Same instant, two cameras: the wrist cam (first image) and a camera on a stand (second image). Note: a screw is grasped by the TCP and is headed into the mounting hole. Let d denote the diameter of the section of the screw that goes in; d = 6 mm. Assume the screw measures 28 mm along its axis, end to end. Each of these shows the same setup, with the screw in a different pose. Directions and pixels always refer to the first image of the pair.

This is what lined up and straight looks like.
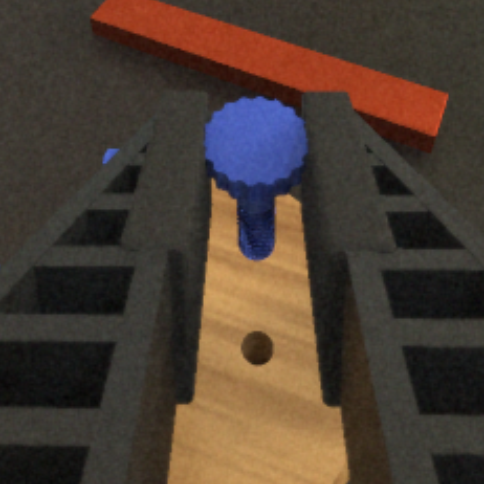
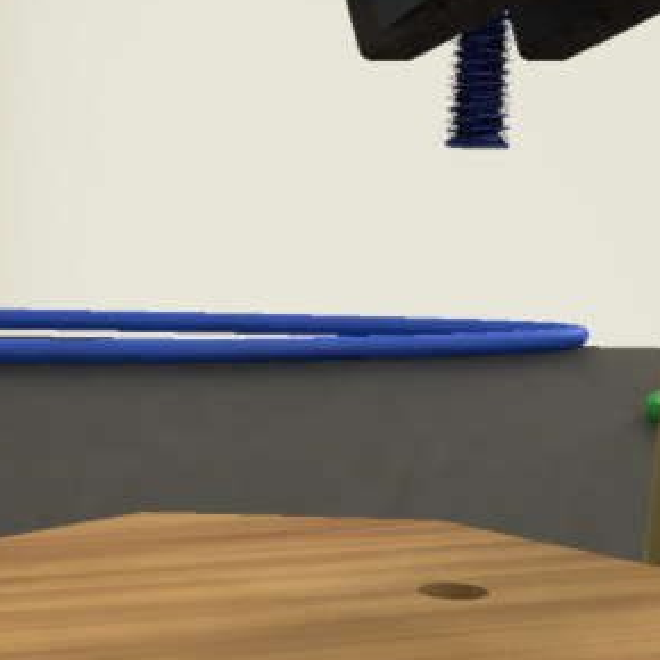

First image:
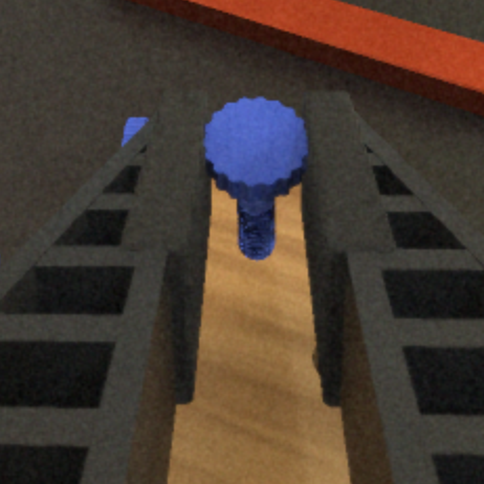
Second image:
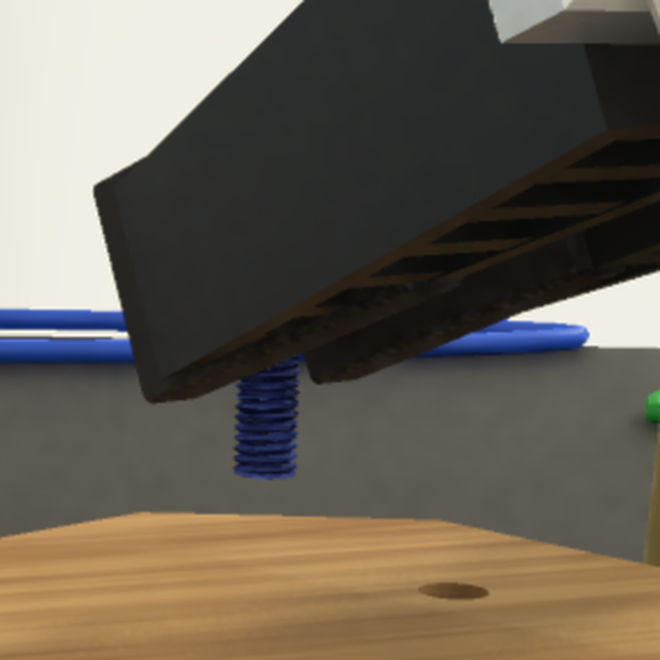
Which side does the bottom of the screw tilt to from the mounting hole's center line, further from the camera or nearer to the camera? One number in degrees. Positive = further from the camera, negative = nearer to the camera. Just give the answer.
0
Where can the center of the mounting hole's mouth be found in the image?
(333, 359)
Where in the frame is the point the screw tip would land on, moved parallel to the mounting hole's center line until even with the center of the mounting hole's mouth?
(256, 273)

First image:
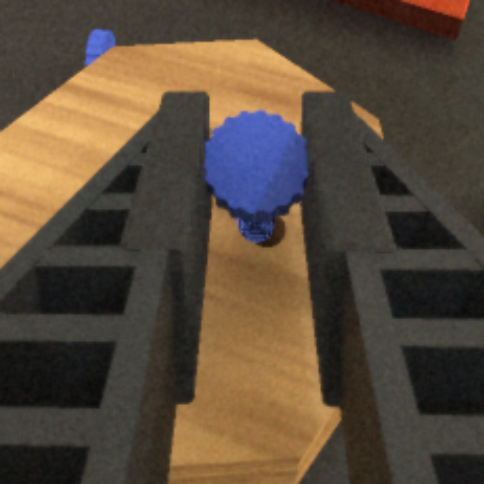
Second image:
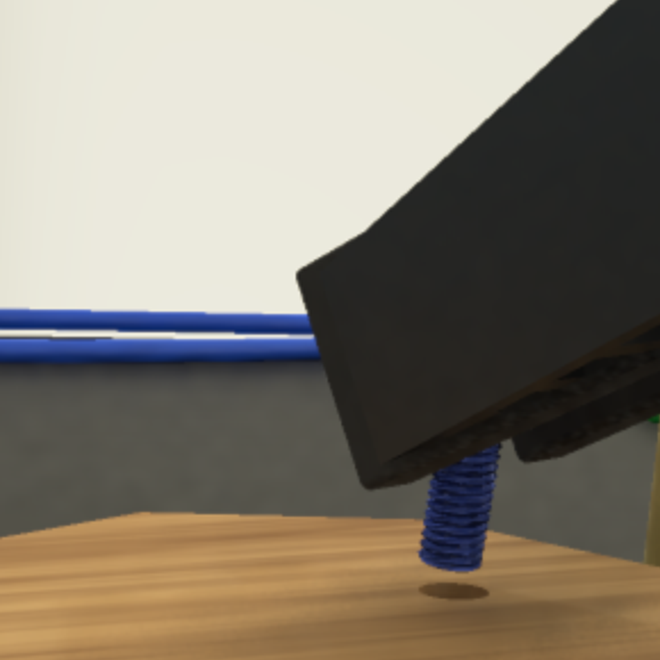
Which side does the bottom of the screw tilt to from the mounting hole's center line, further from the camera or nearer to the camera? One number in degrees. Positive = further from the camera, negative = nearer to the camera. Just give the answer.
+9
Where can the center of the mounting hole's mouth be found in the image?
(266, 228)
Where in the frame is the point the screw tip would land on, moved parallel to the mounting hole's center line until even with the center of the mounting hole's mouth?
(255, 233)

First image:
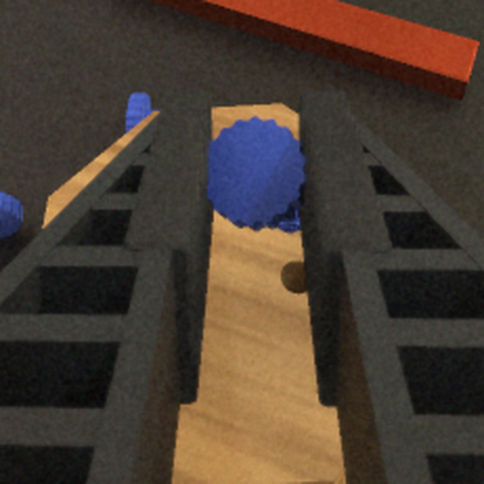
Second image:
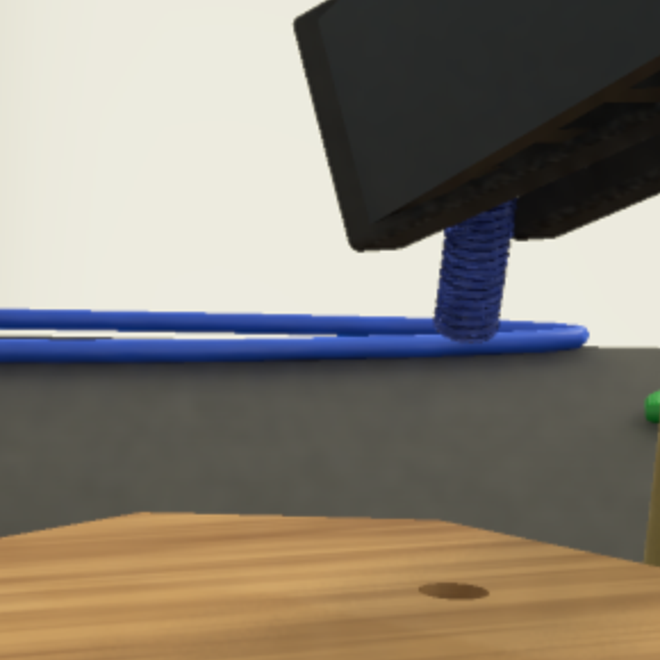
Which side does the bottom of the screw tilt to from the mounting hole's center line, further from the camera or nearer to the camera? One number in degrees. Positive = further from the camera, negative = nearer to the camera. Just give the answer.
+19
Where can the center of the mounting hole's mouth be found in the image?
(297, 276)
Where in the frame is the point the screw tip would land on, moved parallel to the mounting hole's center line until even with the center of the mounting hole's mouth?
(286, 285)

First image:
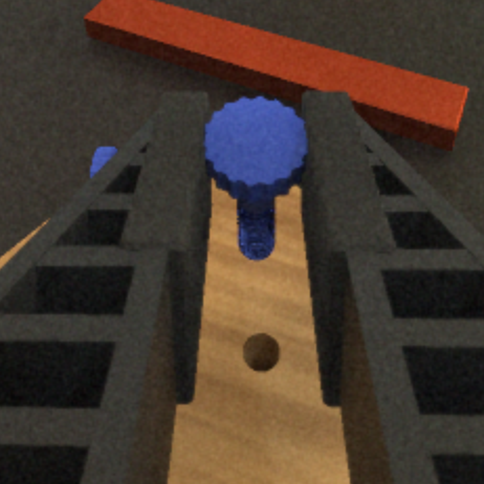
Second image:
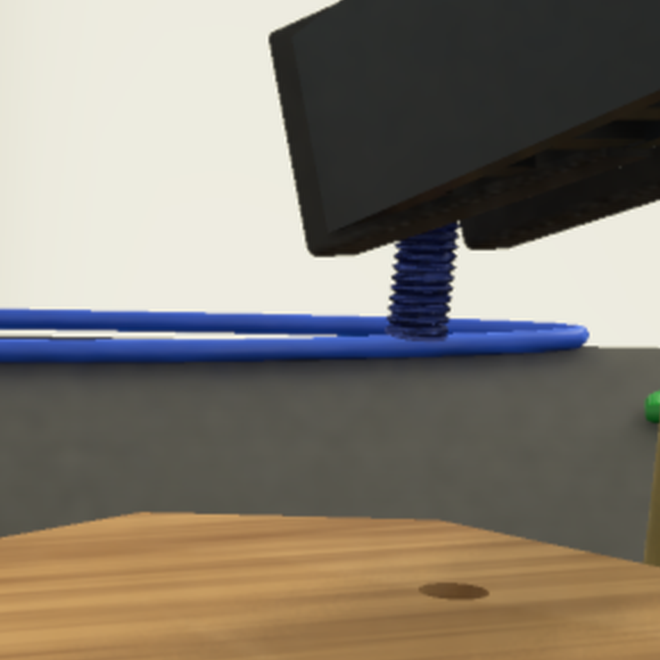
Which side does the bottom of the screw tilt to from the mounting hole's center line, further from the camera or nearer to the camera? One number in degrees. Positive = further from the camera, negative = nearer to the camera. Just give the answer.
+4
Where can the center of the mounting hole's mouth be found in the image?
(261, 352)
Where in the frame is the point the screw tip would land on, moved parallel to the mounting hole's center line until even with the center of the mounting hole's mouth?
(259, 317)

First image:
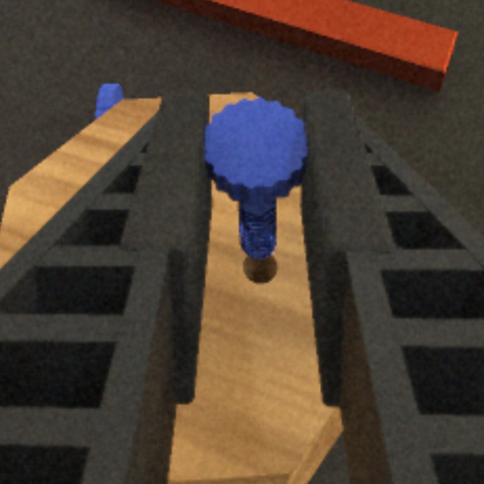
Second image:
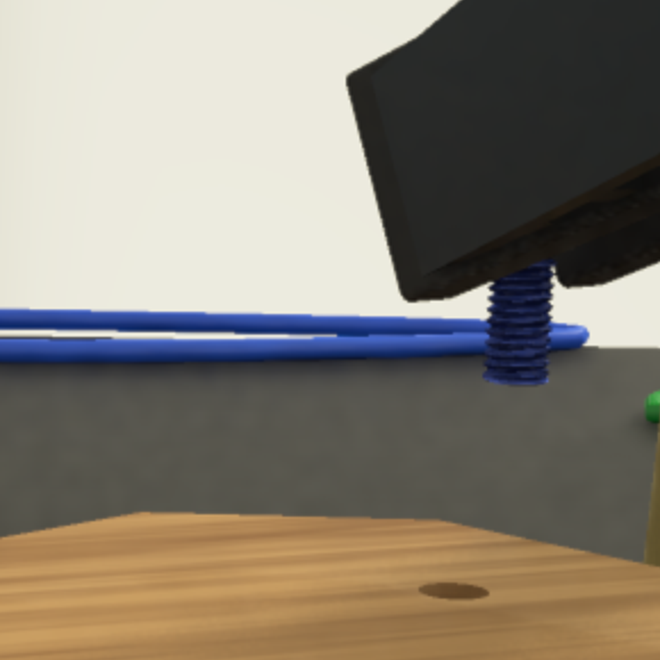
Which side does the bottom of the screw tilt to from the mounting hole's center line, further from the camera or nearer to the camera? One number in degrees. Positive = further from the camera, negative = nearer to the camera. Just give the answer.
+1
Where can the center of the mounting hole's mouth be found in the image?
(260, 266)
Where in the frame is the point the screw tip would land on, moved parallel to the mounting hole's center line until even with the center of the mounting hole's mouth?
(258, 300)
